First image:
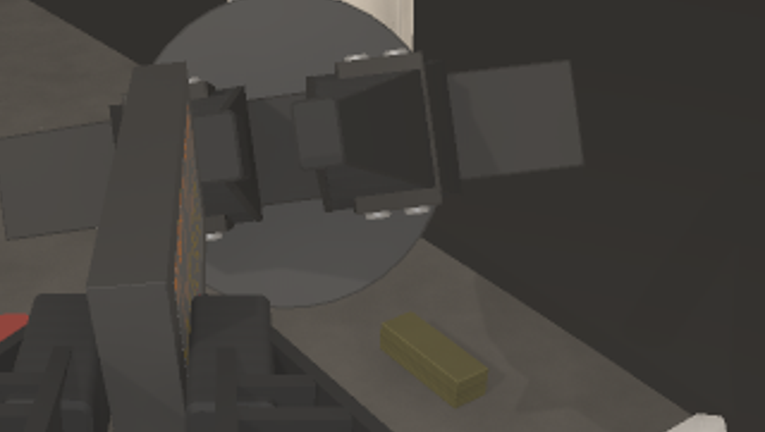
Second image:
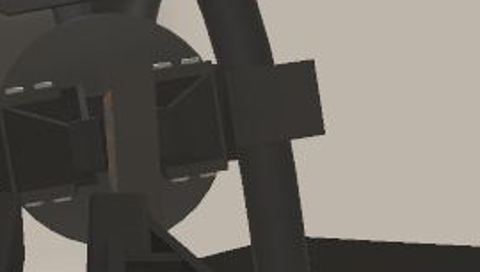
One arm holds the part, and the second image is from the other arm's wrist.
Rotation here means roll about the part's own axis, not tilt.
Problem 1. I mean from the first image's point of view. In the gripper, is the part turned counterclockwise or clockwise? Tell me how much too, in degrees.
5.8° counterclockwise
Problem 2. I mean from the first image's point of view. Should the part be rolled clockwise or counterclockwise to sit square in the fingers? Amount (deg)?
5.8° clockwise
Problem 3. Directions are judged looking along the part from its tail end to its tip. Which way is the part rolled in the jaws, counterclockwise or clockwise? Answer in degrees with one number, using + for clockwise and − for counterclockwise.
-5.8
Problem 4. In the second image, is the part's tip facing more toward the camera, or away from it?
toward
